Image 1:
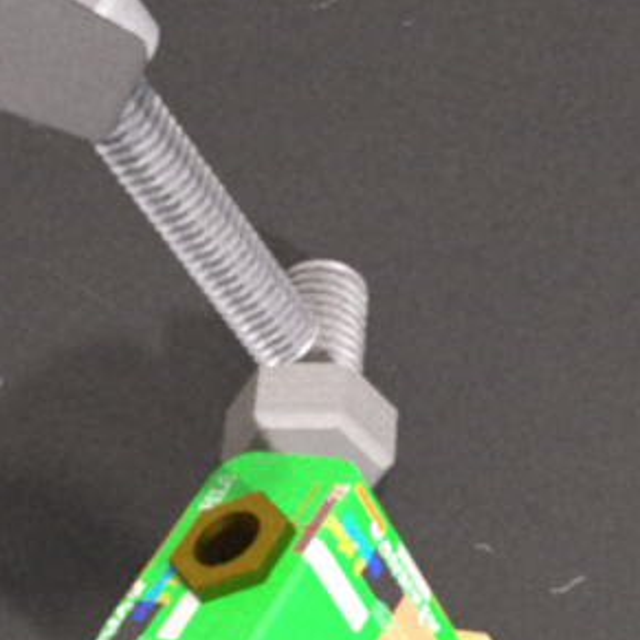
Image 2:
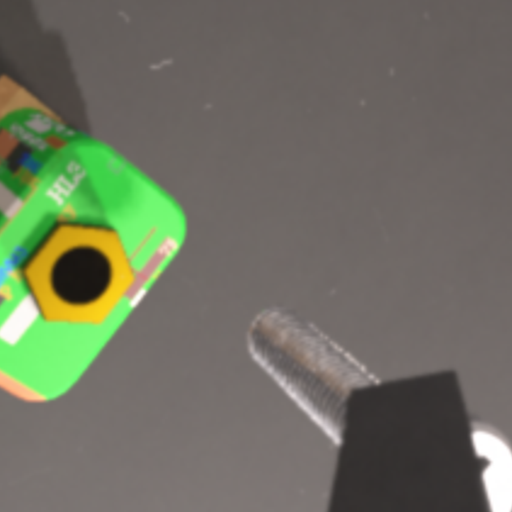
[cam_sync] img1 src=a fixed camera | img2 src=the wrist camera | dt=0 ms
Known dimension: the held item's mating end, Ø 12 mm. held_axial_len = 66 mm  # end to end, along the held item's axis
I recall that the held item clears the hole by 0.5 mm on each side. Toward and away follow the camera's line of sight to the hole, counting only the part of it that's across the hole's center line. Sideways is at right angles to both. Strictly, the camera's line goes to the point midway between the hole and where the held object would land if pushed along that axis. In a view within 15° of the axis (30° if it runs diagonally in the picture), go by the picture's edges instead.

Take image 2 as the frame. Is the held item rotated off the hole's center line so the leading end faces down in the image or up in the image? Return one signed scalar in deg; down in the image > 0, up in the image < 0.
-1
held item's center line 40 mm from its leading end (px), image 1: (149,153)
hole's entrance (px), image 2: (81,275)
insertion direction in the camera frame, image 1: [0.38, 0.70, 0.60]
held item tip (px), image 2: (275,334)
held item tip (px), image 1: (288,342)
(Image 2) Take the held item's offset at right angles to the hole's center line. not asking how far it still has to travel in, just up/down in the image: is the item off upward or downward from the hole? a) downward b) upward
a
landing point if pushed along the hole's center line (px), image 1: (376,488)
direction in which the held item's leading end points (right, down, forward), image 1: [0.45, 0.65, 0.61]
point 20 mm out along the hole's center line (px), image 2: (112,304)
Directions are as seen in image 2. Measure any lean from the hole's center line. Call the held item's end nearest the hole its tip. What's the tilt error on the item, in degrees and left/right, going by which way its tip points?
5° right
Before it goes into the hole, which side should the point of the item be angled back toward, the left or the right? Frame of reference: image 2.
It should be angled back toward the left.
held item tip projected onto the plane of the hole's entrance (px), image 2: (207,285)
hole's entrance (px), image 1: (226,538)
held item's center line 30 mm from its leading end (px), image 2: (342,397)
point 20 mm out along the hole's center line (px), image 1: (170,456)
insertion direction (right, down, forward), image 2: [-0.52, -0.26, 0.81]
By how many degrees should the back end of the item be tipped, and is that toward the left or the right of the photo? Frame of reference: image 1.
5°, toward the right.
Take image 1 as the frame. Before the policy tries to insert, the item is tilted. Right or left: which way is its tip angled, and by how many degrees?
Right, 5 degrees
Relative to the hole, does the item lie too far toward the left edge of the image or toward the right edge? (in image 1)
It lies too far toward the right edge.
